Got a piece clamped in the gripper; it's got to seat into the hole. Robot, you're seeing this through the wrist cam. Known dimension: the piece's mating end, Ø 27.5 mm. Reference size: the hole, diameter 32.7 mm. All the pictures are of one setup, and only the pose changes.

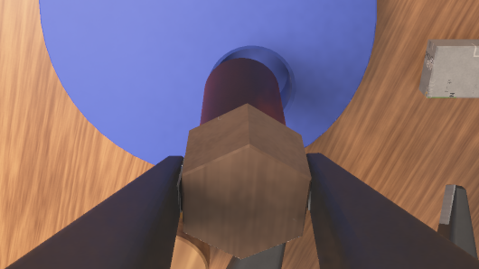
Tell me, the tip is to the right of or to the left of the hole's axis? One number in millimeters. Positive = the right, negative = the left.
-3.8

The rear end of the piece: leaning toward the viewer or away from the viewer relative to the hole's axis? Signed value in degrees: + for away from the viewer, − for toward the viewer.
+3

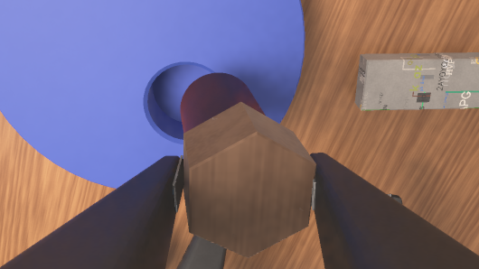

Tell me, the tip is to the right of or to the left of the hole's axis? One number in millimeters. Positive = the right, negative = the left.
+11.5

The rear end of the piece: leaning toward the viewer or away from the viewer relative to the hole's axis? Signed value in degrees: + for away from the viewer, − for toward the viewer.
-1

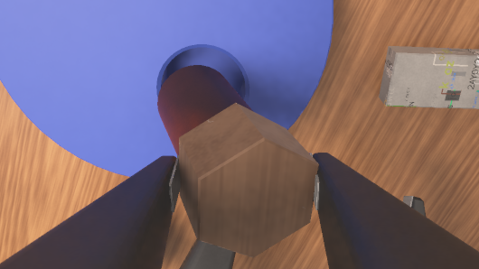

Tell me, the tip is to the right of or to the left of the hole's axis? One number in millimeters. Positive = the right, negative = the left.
-2.8

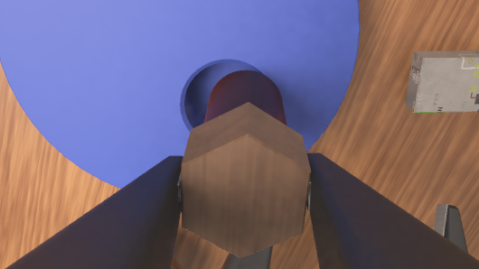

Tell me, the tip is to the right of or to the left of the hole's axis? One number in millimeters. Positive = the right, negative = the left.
+6.6

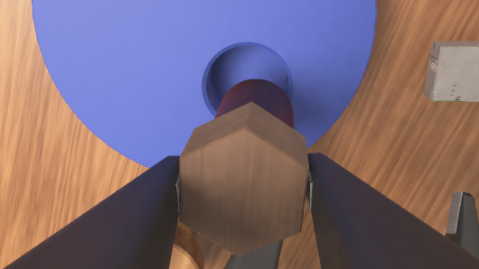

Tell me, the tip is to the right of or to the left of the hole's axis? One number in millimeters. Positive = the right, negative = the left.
+3.9

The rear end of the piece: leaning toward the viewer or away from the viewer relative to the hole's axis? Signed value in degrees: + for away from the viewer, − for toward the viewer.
-3

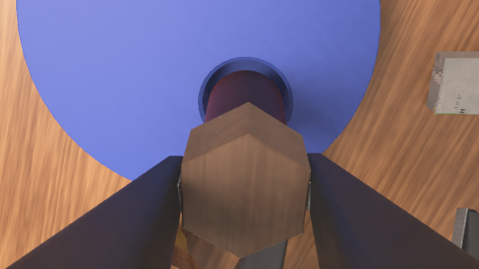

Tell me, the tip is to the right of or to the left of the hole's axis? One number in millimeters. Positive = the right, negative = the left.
0.0

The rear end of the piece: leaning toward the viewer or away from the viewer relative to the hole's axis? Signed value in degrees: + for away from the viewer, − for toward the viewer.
0
